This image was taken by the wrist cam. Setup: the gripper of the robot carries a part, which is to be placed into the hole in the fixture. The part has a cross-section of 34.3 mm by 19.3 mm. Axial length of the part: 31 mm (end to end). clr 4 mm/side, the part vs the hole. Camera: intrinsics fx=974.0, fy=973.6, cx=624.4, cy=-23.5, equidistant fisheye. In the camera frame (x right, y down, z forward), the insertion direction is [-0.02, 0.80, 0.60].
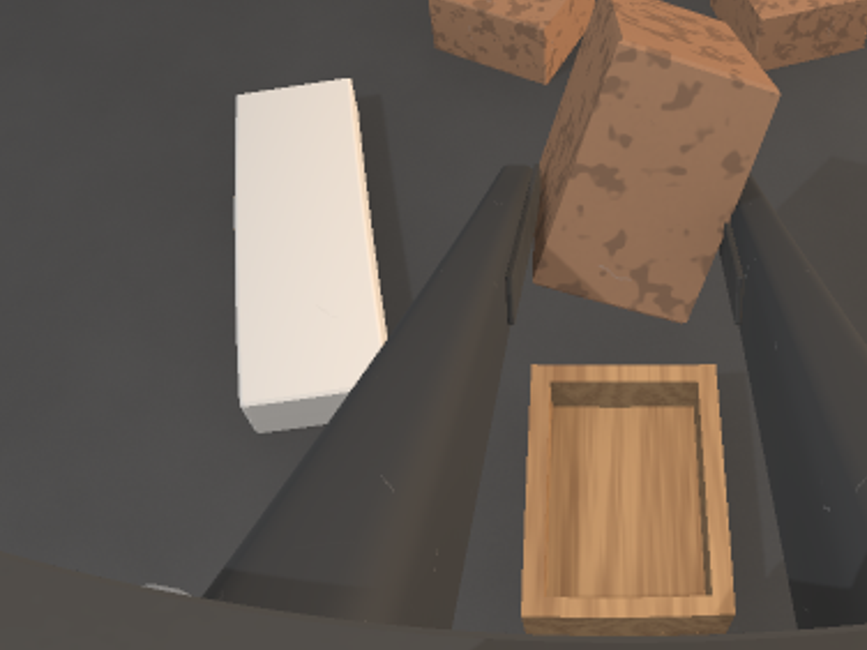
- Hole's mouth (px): (626,484)
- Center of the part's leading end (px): (601,244)
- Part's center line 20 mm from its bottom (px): (651,111)
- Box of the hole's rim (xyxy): [543, 380, 712, 597]
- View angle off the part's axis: 66°
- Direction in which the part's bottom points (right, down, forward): [-0.33, 0.93, 0.14]
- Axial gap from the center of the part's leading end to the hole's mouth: 55.4 mm
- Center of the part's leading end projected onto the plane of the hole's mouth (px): (599,426)
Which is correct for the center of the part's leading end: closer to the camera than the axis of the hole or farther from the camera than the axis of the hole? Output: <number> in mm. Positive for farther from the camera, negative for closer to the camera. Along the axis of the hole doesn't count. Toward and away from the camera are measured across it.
11.5
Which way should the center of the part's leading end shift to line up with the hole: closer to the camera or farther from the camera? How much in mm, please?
11.5 mm closer
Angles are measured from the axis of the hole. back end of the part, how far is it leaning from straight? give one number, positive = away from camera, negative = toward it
+29°
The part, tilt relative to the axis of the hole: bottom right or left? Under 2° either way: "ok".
Left
